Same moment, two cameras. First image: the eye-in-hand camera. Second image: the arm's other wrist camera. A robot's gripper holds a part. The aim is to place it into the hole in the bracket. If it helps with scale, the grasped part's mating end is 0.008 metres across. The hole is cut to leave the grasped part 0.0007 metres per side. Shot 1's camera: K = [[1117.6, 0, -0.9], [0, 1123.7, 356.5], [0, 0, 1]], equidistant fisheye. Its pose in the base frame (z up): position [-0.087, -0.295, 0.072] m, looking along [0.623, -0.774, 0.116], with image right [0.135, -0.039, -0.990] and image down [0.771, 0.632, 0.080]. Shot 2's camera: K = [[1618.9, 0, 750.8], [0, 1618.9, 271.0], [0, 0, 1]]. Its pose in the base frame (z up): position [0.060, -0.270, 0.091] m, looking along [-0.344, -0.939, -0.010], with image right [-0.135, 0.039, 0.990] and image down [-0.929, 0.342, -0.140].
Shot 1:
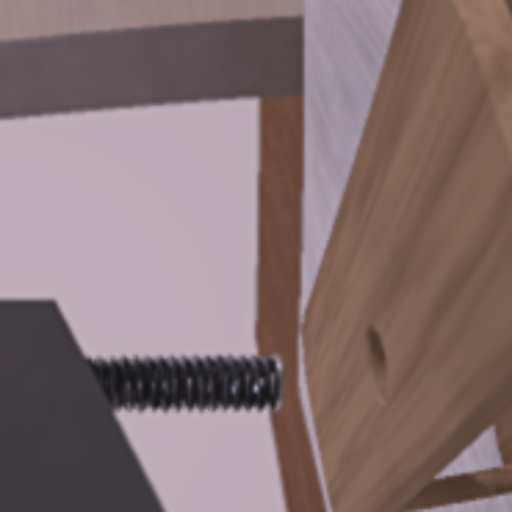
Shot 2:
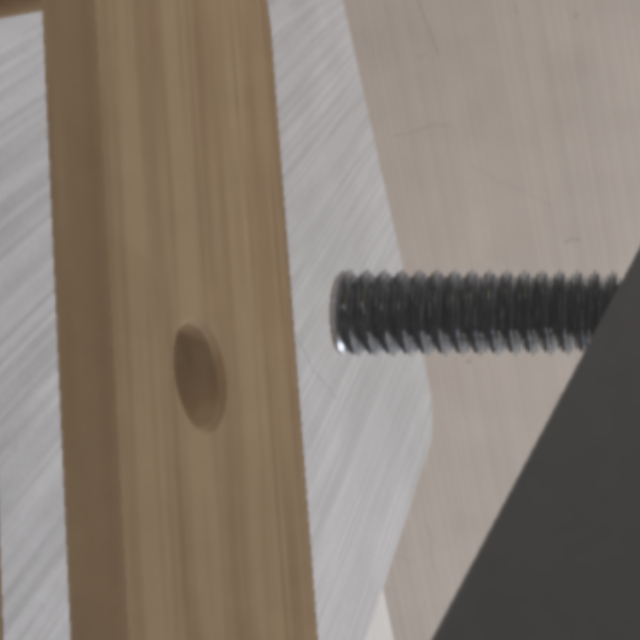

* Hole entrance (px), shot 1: (376, 365)
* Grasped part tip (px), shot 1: (278, 383)
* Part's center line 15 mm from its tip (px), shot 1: (168, 383)
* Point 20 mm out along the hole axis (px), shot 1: (229, 388)
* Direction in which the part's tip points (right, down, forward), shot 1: [1.00, 0.00, 0.00]
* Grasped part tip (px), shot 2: (339, 312)
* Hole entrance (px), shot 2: (201, 374)
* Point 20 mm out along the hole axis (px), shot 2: (415, 340)
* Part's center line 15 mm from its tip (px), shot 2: (505, 312)
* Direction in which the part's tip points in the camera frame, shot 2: [-1.00, 0.00, 0.00]
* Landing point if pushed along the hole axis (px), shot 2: (202, 334)
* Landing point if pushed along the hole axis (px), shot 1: (370, 368)

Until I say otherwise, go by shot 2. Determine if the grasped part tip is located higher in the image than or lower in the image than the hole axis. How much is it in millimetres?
Higher, 3.5 mm

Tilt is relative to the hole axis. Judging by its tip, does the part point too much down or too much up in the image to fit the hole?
up

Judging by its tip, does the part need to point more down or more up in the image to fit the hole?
down

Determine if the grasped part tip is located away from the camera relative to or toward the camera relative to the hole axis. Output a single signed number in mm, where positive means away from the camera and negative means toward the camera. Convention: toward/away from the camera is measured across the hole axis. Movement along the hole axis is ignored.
1.6

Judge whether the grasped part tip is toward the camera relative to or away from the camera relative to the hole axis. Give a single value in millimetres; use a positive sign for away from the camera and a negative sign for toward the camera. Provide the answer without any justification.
1.6

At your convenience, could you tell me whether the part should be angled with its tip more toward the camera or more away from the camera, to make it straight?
Away

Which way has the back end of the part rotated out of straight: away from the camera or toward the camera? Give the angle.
Away from the camera, 4.7°
